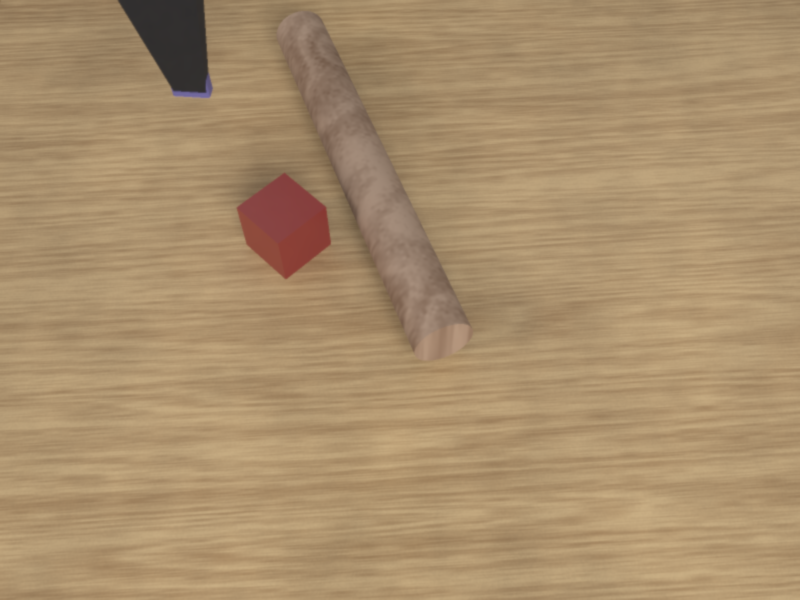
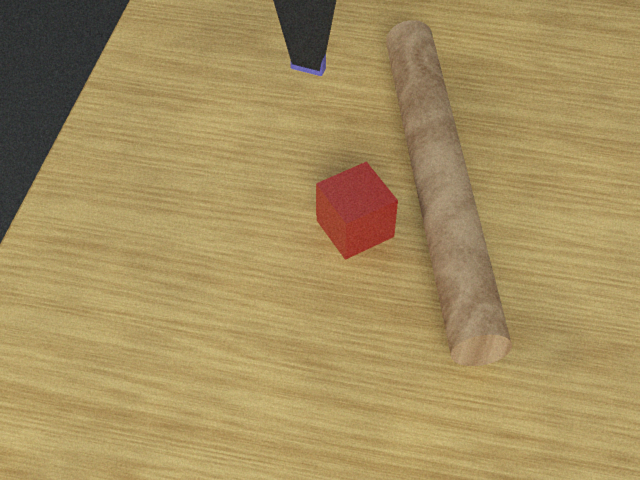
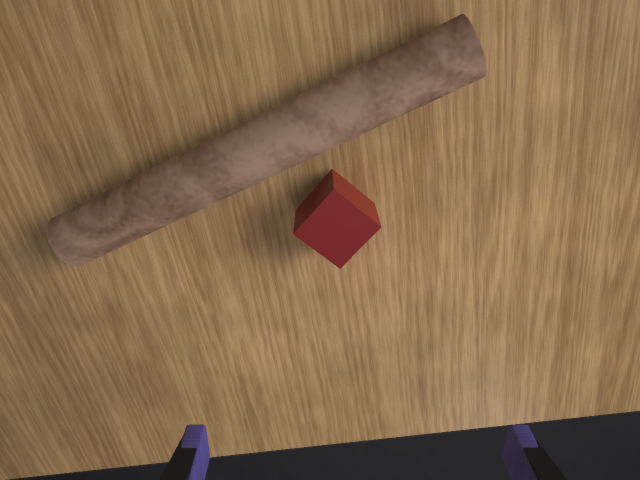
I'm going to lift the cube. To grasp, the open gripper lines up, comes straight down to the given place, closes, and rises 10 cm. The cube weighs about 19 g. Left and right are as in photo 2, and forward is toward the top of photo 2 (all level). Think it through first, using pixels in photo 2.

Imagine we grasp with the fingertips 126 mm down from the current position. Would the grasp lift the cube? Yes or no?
Open fingertips: [314, 275] and [366, 163]
Their height above the table: 8 mm
Way in: clear.
The fingers overlap it by 20 mm from their tips.
Width at the pads: 37 mm
Once gripped, the pads press on it about 10° from head-on.
Weight: about 19 g
Center of mass: [355, 210], 7 mm horizontally from the middle of where it's gripped
The pads can hold that.
Answer: Yes
